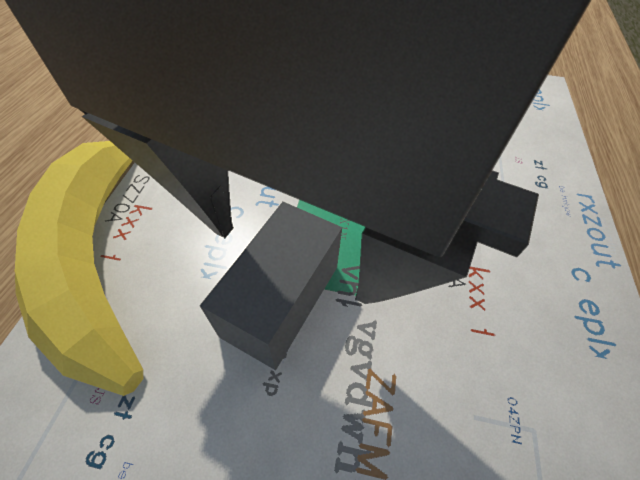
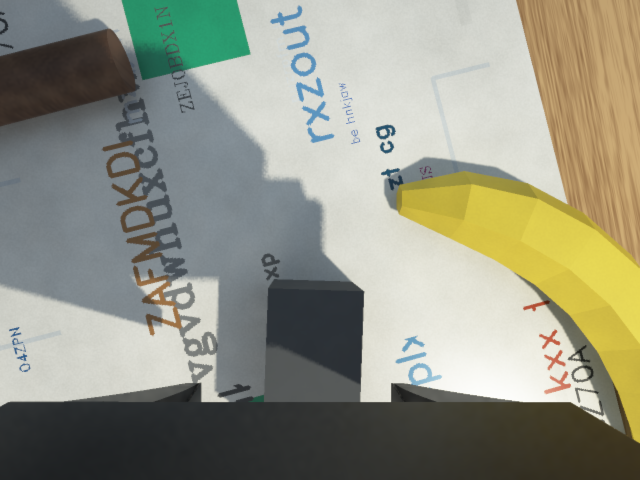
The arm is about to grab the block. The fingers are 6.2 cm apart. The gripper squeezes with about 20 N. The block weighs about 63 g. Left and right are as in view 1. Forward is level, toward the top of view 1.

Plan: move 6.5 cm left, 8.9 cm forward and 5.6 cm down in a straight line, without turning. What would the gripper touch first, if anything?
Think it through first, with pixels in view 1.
Path of the gripper's tip: [290, 261] to [205, 192]
Height above the table: 3.7 cm to -2.0 cm
After 2.5 cm, a finger hits the block at [327, 249].
Answer: The block
